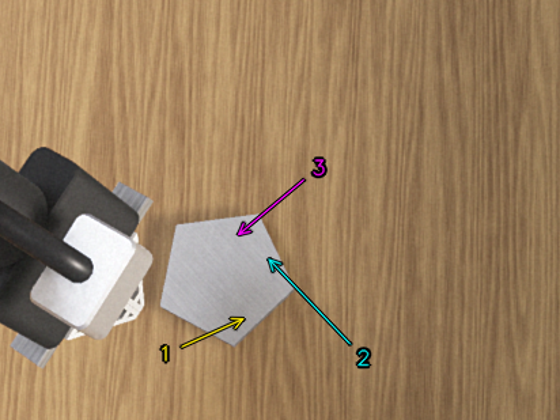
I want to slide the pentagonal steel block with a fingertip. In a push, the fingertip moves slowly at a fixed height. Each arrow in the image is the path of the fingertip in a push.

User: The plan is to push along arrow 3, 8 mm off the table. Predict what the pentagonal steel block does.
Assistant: It slides, and turns counterclockwise by about 15° (seen from above).
